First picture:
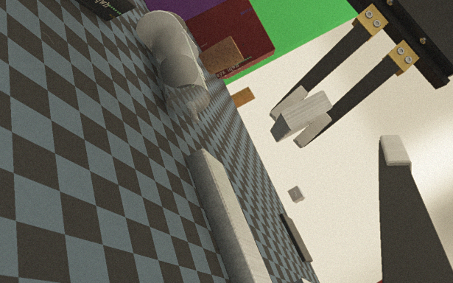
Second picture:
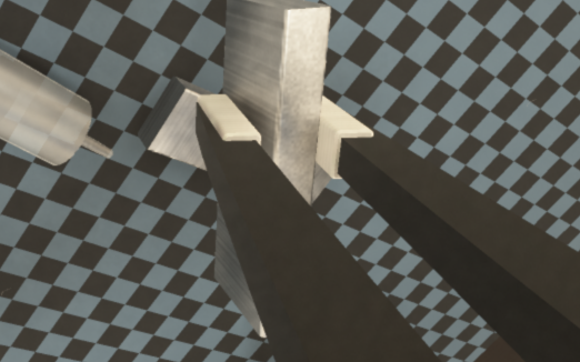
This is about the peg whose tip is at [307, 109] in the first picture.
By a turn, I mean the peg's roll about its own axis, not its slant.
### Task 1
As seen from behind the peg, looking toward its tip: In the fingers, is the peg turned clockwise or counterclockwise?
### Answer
Counterclockwise

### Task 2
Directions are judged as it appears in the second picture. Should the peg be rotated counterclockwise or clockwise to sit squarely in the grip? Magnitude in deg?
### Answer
13° clockwise

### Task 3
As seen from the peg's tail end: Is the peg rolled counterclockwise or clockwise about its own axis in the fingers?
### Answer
Counterclockwise

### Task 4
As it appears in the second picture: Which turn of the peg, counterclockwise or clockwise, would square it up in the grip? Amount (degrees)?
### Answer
13° clockwise
